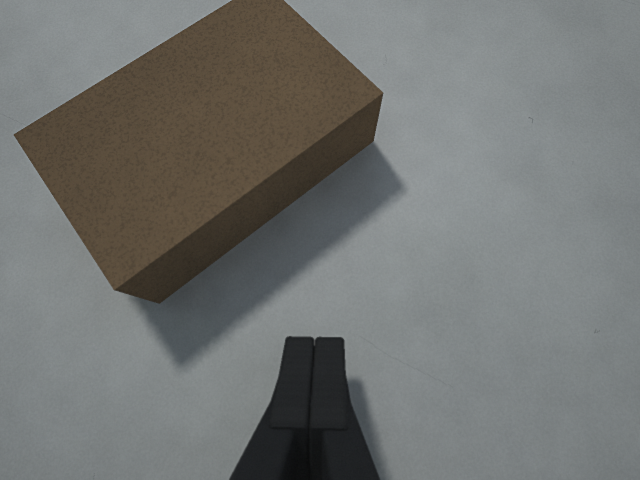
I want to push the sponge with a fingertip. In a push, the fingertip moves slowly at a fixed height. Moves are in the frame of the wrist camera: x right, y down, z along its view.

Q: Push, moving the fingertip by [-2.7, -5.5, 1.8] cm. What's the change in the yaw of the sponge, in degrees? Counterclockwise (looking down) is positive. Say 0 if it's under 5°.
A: 0
